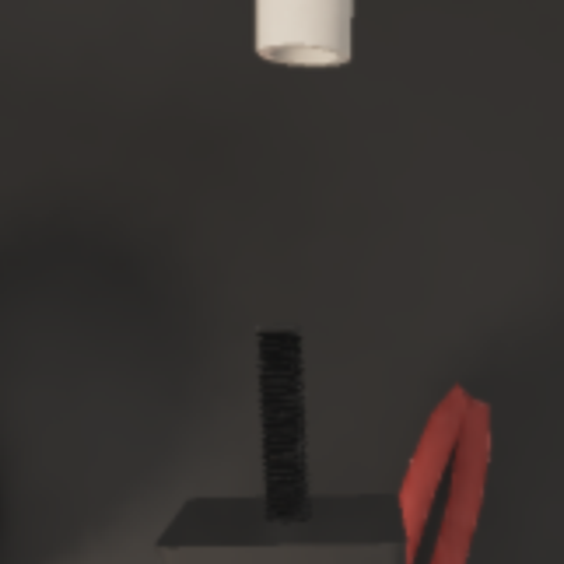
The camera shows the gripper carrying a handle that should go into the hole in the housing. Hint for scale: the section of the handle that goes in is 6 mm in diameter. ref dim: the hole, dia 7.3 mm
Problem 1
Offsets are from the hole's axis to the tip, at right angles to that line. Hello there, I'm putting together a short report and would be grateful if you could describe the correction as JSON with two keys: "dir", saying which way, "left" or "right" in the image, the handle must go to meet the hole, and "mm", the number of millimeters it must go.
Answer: {"dir": "right", "mm": 3}

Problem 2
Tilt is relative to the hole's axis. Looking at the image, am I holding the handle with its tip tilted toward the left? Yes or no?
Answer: Yes

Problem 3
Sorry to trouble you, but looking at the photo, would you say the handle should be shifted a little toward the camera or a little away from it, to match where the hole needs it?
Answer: toward

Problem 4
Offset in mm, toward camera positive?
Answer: -3 mm

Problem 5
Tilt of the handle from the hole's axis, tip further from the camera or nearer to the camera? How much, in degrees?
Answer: nearer, 2°
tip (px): [278, 325]
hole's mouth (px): [304, 55]
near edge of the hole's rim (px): [304, 47]
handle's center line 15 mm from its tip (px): [285, 454]
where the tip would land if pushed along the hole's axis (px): [279, 61]
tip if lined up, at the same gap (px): [301, 326]
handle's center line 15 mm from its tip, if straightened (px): [278, 454]
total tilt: 4°
